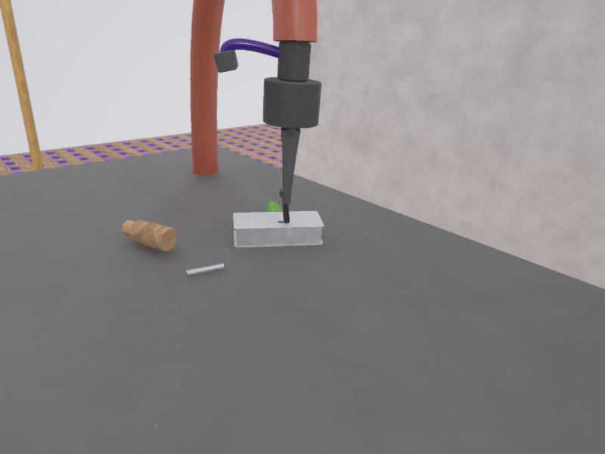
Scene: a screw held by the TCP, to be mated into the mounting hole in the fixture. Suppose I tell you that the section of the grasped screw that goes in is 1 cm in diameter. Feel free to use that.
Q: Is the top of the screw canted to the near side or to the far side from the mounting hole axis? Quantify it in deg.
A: Can't tell exactly from this view: probably between 16° to the near side and 17° to the far side. A closer look or another angle would help.
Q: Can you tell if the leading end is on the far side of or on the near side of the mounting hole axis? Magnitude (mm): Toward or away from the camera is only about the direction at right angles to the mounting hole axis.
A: Hard to tell from this view: probably between 19.0 mm to the near side and 3.0 mm to the near side. I'd look again from closer, or from another side.
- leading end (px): (286, 222)
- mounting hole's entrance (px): (280, 221)
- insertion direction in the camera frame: [-0.04, 0.92, 0.40]
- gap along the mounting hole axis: 2.2 mm
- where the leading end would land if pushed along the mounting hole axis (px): (286, 223)
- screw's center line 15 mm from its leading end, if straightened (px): (286, 213)
